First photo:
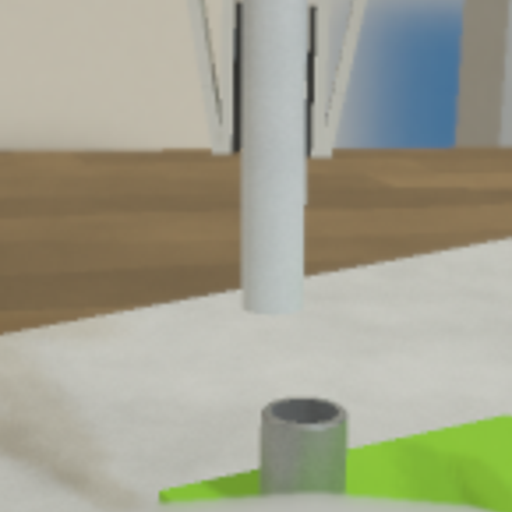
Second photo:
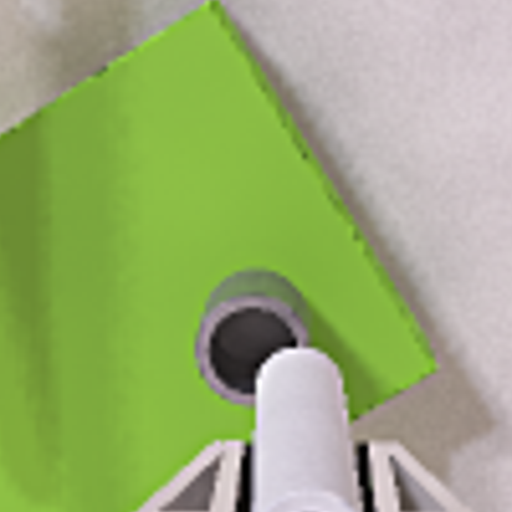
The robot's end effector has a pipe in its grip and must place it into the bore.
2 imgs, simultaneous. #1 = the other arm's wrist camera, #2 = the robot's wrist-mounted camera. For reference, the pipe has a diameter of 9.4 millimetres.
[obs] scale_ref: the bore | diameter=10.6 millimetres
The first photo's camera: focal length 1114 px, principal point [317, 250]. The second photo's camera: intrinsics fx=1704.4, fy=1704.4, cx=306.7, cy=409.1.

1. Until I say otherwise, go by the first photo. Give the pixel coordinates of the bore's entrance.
[304, 410]
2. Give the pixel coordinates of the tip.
[272, 306]
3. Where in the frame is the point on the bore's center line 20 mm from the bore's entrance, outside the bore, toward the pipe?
[308, 286]
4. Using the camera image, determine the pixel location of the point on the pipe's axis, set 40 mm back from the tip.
[274, 39]
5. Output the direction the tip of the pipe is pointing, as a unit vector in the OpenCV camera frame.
[-0.02, 0.98, 0.22]
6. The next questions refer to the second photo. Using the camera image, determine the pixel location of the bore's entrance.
[253, 351]
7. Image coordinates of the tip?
[299, 389]
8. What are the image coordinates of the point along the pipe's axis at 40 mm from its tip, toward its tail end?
[306, 504]
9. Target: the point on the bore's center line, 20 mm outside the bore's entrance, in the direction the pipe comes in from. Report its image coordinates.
[248, 394]
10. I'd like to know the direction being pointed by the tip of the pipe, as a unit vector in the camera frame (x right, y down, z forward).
[-0.02, -0.26, 0.97]
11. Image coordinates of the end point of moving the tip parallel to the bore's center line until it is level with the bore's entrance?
[299, 354]
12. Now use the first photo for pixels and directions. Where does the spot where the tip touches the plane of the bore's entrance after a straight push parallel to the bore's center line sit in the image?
[269, 409]
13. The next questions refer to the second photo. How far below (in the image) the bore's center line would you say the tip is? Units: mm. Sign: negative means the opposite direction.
0.3
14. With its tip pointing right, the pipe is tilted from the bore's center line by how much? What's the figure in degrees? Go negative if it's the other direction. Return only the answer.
-1
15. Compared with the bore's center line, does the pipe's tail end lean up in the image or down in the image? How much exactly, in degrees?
0°
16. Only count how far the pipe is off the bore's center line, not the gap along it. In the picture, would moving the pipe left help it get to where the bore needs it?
Yes
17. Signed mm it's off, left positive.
-5.5 mm
